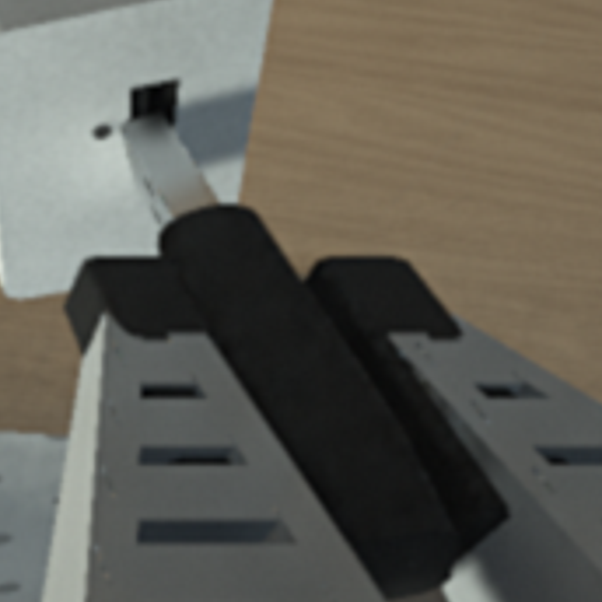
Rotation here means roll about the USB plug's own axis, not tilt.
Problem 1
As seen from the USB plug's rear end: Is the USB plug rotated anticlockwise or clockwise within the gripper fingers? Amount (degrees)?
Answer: anticlockwise, 25°
